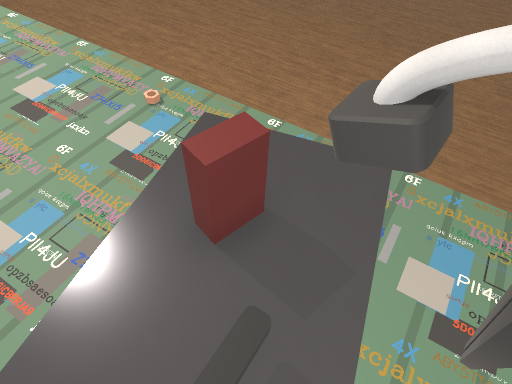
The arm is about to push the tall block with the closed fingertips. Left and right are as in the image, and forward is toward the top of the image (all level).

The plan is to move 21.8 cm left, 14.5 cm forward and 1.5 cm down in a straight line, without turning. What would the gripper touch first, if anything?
The tall block
